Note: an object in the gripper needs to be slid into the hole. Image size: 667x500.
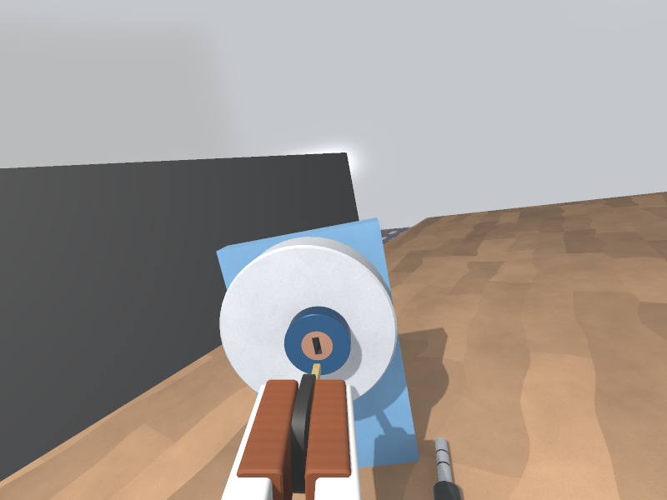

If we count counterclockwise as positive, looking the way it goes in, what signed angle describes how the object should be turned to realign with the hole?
11°
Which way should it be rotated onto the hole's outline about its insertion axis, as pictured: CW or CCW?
CCW
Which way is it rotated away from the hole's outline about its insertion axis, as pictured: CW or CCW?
CW
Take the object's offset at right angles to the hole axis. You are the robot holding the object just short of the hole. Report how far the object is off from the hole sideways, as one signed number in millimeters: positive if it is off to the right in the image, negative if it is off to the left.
+2 mm
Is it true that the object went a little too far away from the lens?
Yes
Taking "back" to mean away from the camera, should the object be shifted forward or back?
forward
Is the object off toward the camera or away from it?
away
